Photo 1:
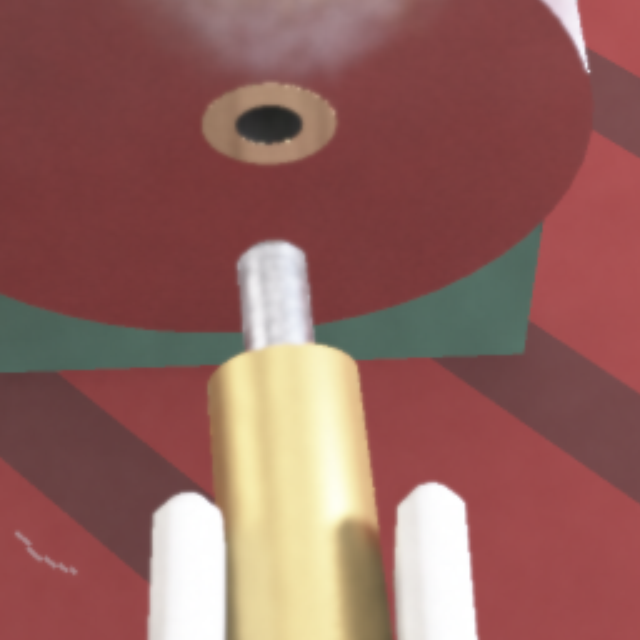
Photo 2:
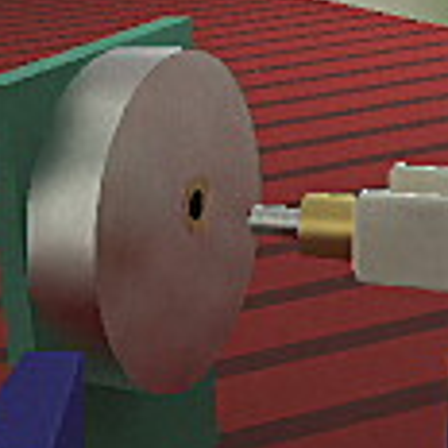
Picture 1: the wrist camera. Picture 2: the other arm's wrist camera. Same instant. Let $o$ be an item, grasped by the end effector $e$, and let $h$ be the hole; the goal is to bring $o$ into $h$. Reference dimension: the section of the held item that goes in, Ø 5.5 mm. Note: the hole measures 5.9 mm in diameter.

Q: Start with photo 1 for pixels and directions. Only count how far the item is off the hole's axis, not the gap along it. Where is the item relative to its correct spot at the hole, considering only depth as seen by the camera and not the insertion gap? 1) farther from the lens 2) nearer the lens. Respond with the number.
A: 1
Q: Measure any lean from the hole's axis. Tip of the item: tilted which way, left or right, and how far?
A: 5° to the left
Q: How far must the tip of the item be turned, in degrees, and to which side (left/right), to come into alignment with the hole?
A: 5 degrees, right
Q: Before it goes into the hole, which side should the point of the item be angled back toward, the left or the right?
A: It should be angled back toward the right.
